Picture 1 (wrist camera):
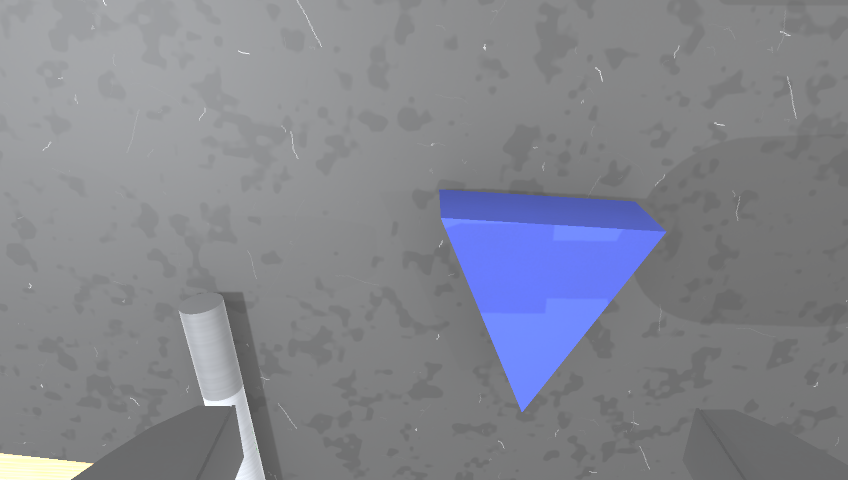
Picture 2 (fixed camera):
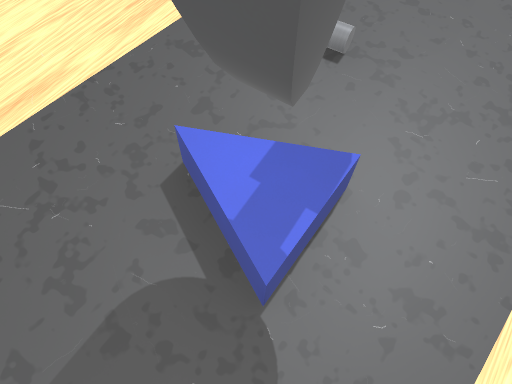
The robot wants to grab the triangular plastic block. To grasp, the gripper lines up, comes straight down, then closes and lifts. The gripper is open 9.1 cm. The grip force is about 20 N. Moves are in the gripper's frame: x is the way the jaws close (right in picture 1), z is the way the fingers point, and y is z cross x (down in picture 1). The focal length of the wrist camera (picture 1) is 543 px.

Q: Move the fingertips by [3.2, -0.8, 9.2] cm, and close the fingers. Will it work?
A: Yes

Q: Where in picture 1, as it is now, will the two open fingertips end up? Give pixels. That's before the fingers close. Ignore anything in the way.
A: [410, 224] and [669, 226]

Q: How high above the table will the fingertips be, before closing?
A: 1.0 cm
